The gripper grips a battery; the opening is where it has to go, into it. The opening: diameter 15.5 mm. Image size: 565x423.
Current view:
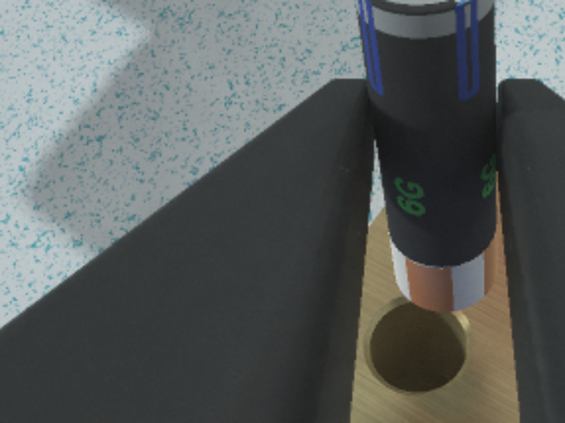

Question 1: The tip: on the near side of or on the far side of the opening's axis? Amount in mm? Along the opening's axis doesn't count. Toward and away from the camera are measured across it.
1.3 mm to the far side

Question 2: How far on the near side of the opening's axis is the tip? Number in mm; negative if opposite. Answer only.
-1.3

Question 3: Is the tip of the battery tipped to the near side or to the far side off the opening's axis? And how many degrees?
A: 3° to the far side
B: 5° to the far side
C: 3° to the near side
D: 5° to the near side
D

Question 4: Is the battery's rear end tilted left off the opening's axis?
Yes

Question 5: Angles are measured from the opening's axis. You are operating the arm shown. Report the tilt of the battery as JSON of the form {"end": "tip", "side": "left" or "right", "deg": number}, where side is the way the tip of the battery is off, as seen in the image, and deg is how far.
{"end": "tip", "side": "right", "deg": 2}
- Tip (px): [446, 270]
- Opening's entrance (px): [418, 342]
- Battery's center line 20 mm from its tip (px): [438, 173]
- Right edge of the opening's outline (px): [467, 340]
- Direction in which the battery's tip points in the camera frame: [0.05, 0.73, 0.68]
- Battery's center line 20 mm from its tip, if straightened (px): [445, 184]
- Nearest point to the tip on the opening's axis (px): [414, 279]
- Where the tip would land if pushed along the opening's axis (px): [446, 333]
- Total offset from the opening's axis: 4.7 mm
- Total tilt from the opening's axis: 6°
